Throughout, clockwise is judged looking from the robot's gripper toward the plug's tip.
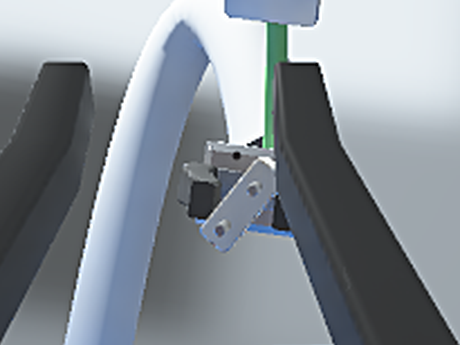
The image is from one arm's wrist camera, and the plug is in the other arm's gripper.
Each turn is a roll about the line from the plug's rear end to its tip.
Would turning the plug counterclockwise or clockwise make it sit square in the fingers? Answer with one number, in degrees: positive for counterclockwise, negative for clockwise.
-32

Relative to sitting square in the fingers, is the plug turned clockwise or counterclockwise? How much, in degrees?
counterclockwise, 32°
